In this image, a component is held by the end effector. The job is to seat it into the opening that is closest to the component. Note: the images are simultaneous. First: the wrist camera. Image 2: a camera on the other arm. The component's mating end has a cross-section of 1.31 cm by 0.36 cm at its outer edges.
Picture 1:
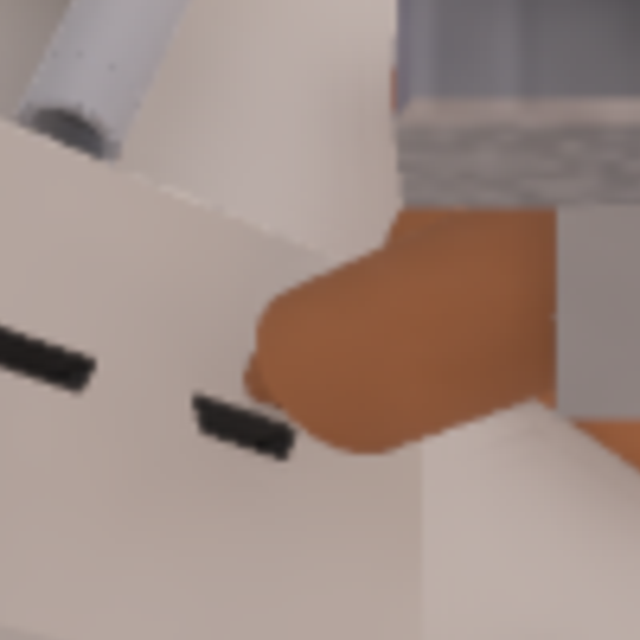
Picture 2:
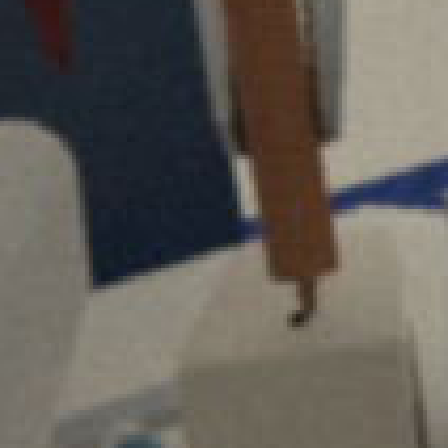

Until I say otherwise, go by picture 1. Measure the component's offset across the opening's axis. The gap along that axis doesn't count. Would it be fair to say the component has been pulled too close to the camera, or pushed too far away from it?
pushed

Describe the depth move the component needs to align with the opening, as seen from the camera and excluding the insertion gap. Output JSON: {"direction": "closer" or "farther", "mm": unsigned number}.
{"direction": "closer", "mm": 4}

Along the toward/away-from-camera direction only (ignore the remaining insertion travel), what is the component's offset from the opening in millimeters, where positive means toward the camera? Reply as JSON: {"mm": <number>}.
{"mm": -4}

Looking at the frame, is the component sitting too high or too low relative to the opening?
Too high

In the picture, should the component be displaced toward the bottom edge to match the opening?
Yes

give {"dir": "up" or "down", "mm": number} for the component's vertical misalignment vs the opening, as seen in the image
{"dir": "up", "mm": 2}
